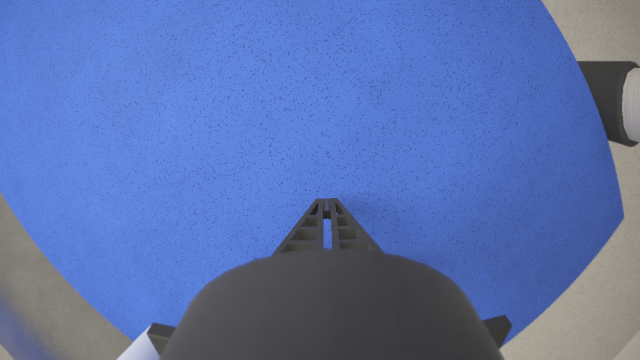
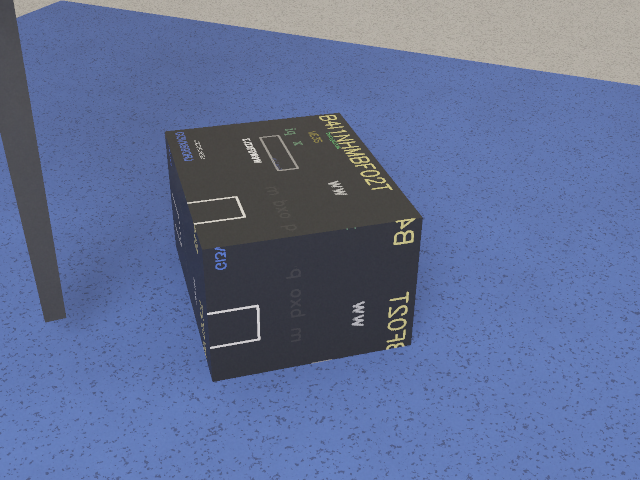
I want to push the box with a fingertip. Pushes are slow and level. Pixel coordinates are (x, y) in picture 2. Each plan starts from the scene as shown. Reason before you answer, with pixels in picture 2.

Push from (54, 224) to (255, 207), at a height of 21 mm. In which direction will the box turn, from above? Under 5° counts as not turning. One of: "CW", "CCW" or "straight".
Center of mass: (282, 233)
Looking along the push, its line passes 22 mm left of the center of mass.
Pushing on the left turns it clockwise.
Answer: CW

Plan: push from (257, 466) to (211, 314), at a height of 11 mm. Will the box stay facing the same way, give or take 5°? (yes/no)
Center of mass: (282, 233)
Looking along the push, its line passes 28 mm left of the center of mass.
Pushing on the left turns it clockwise.
Answer: no

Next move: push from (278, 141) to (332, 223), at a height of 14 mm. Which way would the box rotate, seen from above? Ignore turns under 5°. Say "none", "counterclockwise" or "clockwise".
Center of mass: (282, 233)
Looking along the push, its line passes 23 mm left of the center of mass.
Pushing on the left turns it clockwise.
Answer: clockwise

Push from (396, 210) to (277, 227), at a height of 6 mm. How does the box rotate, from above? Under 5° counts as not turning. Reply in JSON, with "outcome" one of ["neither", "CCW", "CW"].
Center of mass: (282, 233)
Looking along the push, its line passes 32 mm right of the center of mass.
Pushing on the right turns it counterclockwise.
Answer: {"outcome": "CCW"}

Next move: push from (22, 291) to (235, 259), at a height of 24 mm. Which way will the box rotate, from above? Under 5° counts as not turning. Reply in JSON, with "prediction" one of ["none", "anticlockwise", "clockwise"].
Center of mass: (282, 233)
Looking along the push, its line passes 12 mm right of the center of mass.
Pushing on the right turns it counterclockwise.
Answer: {"prediction": "anticlockwise"}

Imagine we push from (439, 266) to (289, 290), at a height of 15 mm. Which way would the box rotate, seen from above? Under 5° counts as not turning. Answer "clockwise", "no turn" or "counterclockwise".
Center of mass: (282, 233)
Looking along the push, its line passes 20 mm left of the center of mass.
Pushing on the left turns it clockwise.
Answer: clockwise
